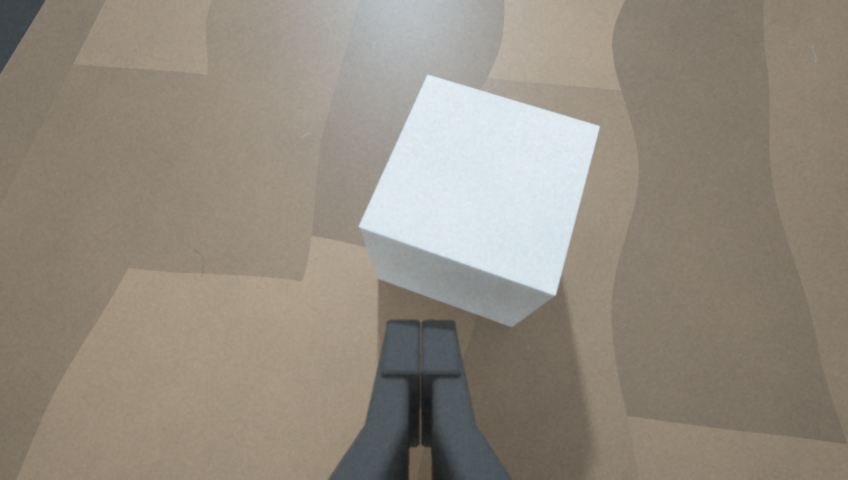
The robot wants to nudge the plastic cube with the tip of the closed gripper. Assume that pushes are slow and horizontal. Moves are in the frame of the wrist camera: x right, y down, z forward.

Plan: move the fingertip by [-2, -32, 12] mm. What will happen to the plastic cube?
It slides, and turns clockwise by about 20° (seen from above).
